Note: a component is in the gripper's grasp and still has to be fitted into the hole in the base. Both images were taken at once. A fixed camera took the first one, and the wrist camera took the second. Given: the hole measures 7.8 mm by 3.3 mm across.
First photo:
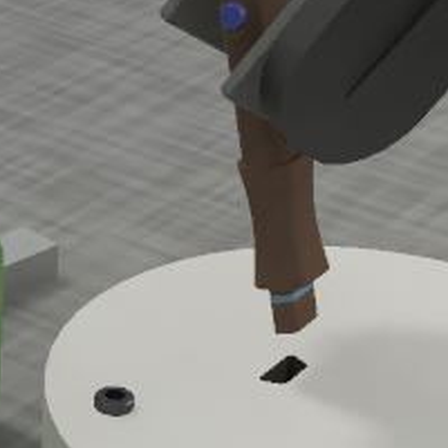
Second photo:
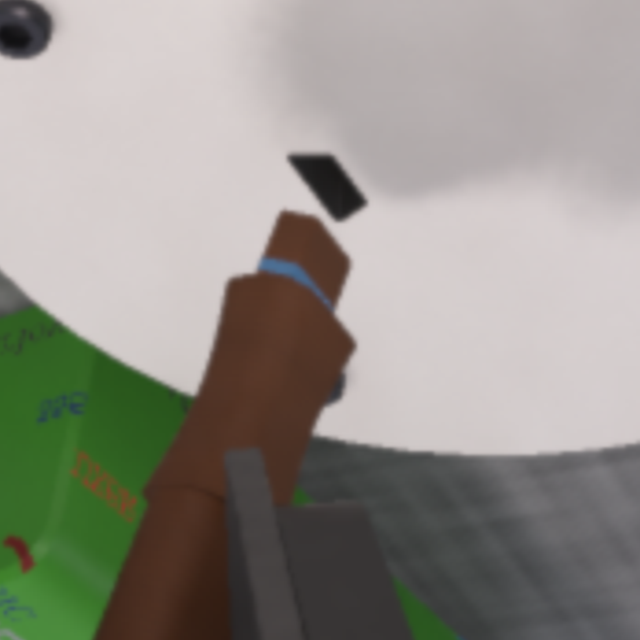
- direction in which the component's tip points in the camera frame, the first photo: [0.18, 0.90, 0.39]
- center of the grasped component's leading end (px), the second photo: (320, 239)
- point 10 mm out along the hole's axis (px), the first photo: (294, 297)

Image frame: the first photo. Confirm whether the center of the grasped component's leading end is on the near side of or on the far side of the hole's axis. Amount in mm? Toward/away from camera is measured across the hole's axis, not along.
far side, 1.0 mm

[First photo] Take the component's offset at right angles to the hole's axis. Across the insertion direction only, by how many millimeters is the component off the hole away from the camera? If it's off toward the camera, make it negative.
+1.0 mm
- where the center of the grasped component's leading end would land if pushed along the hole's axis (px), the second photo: (326, 172)
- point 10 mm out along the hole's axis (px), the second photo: (319, 299)
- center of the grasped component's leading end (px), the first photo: (298, 324)
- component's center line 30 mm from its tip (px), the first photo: (265, 80)

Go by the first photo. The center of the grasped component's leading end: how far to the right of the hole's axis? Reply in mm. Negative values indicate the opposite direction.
0.9

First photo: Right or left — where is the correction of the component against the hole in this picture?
Left
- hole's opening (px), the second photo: (330, 184)
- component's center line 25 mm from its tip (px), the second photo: (190, 583)
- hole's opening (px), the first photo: (285, 370)
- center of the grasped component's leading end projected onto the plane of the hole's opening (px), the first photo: (293, 367)
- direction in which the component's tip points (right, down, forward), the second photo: [0.35, -0.73, 0.59]

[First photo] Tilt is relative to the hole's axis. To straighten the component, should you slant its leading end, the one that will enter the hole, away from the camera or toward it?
away
